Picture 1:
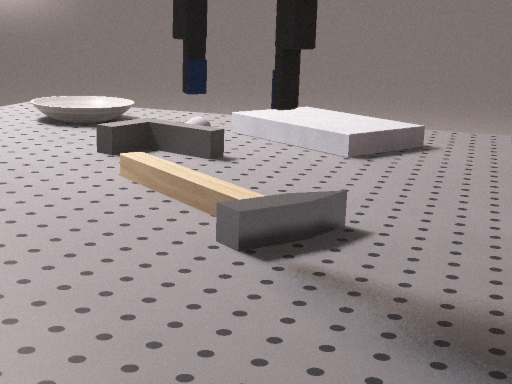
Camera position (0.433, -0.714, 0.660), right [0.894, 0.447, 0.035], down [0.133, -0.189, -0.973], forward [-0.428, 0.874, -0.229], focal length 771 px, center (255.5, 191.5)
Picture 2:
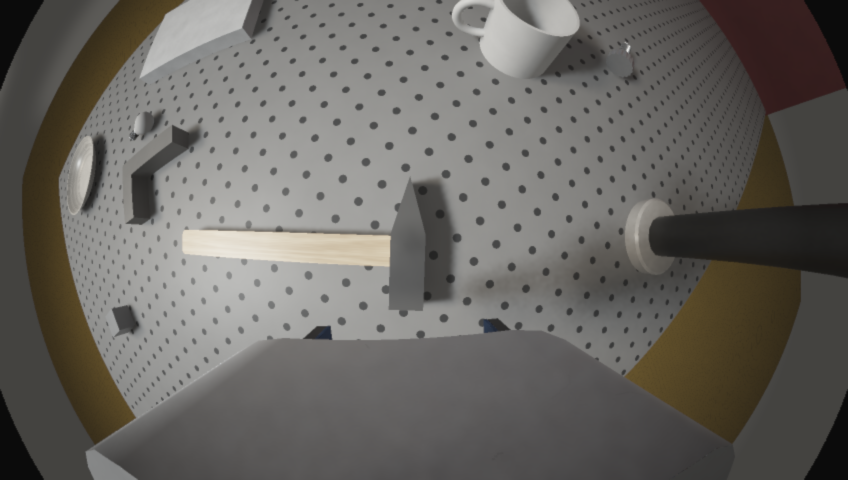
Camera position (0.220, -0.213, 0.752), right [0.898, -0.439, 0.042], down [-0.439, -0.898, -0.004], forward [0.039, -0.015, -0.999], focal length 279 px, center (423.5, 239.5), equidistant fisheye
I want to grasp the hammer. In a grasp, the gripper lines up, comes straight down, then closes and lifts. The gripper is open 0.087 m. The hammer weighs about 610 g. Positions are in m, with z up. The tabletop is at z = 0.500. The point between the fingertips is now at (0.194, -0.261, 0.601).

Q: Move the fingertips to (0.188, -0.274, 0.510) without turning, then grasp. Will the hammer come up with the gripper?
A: No
